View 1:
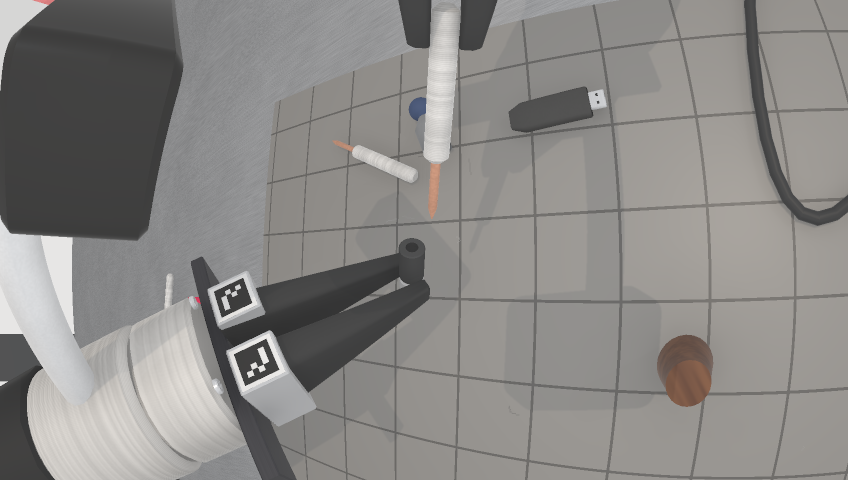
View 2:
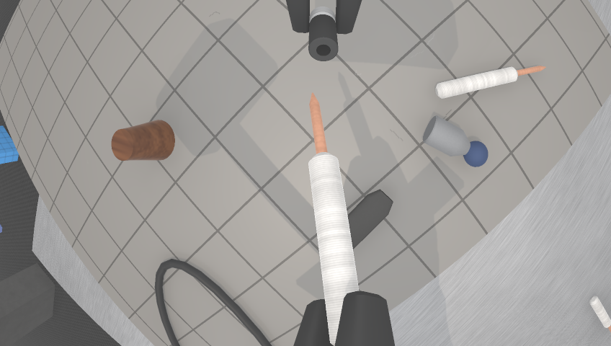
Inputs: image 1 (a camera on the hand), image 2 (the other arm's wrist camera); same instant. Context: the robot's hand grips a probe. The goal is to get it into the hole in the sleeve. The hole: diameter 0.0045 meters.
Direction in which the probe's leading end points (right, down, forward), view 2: [-0.10, -0.89, 0.45]
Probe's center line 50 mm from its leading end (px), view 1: (442, 67)
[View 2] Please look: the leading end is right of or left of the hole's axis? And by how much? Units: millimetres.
Left, 3.3 mm
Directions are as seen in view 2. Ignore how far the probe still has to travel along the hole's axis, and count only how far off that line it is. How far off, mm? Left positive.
3.3 mm
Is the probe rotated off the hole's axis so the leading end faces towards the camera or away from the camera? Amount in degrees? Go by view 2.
Towards, 6°
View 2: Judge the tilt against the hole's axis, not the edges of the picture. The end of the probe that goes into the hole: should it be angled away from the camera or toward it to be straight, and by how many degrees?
Away from the camera, 6°
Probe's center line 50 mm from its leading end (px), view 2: (338, 270)
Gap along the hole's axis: 14.4 mm
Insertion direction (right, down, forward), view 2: [0.03, -0.84, 0.54]
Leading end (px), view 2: (312, 93)
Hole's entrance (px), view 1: (412, 247)
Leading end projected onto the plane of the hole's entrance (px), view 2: (312, 63)
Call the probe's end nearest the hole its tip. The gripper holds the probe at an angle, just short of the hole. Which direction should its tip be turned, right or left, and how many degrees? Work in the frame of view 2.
Right, 7 degrees
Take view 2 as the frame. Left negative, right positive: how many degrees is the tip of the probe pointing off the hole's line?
-7°
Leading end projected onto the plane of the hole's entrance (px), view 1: (429, 247)
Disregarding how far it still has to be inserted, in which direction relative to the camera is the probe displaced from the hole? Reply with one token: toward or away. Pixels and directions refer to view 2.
away
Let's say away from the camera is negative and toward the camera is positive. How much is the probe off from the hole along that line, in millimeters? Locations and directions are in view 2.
-5.3 mm
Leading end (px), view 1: (431, 218)
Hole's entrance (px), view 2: (323, 50)
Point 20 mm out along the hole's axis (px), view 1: (412, 206)
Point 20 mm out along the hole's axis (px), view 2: (324, 92)
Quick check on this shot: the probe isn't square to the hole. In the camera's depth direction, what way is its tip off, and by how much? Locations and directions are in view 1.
Toward the camera, 9°
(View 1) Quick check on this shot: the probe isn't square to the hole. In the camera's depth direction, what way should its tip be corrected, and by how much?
Away from the camera, 9°
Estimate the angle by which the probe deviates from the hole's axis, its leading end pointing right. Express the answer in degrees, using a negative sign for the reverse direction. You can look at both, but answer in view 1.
-1
